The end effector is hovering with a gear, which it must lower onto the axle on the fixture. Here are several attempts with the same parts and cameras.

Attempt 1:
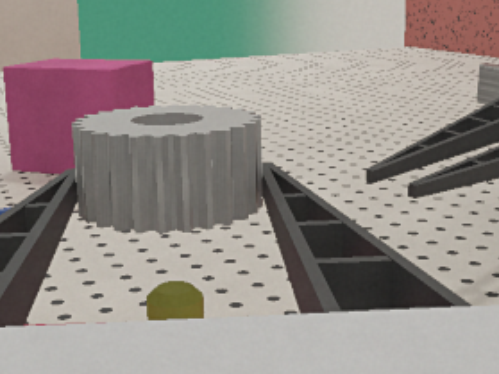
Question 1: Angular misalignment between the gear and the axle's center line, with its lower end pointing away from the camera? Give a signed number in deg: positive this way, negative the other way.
0
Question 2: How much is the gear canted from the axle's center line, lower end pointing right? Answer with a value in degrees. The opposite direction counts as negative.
0
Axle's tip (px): (174, 287)

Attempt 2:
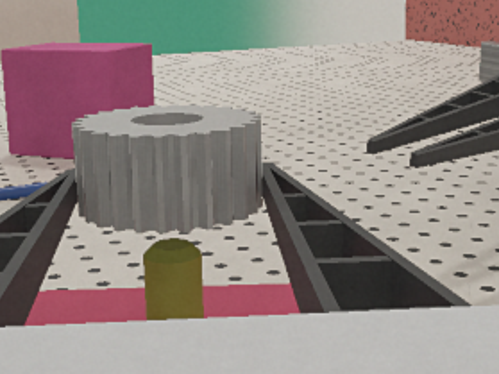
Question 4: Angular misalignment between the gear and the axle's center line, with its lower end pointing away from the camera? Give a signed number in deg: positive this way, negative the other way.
0
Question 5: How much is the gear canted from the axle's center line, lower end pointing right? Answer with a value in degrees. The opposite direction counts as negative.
0
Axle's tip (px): (171, 244)

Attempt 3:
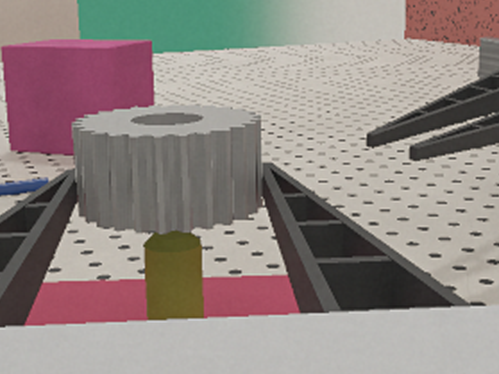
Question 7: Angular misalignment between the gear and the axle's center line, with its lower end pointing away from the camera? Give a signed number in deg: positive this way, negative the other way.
0
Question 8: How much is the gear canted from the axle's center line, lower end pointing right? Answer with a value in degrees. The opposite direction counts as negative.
0
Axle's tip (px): (172, 233)

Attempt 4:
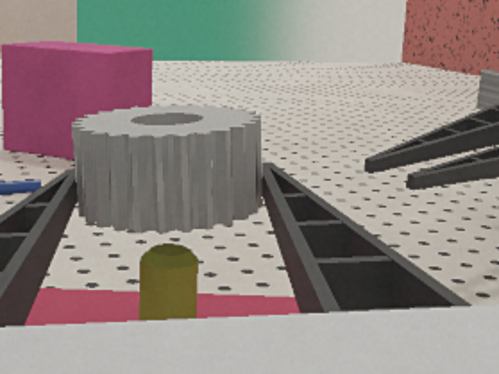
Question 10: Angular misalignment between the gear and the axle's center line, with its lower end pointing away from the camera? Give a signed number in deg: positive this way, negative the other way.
0
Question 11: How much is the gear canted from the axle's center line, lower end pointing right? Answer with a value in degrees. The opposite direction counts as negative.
4
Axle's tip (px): (169, 249)

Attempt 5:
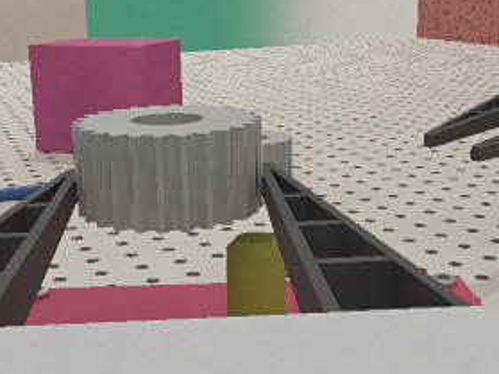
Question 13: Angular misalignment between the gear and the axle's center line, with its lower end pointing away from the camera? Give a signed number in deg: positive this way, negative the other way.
0
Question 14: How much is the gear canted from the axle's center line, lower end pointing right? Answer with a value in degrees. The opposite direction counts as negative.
0
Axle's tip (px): (255, 237)

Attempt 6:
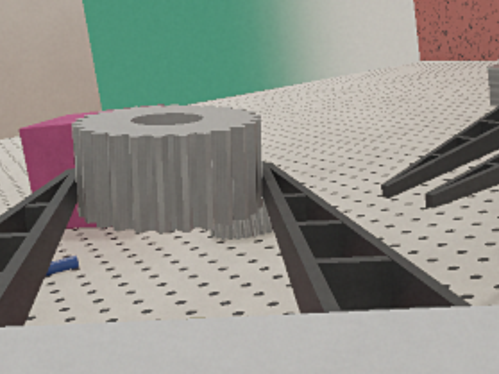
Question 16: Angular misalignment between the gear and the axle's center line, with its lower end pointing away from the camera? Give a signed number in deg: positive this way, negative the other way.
3
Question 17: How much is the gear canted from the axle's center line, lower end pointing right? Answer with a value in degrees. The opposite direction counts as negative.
-7
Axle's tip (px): (191, 324)

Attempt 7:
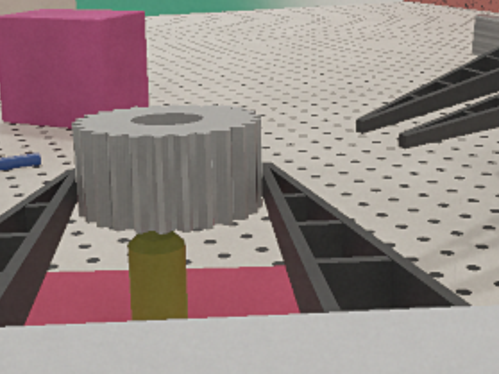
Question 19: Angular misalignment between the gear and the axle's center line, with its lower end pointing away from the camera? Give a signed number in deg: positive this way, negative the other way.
-3
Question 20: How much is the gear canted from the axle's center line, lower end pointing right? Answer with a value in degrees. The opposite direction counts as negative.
0
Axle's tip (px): (156, 234)

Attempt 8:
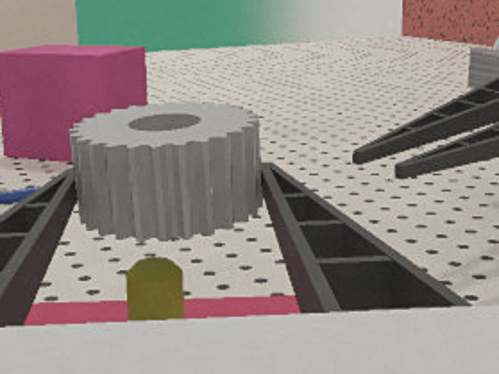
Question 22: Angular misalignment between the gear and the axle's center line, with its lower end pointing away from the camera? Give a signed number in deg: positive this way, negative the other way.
3
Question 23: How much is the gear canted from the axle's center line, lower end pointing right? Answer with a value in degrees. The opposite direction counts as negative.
2
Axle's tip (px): (153, 263)
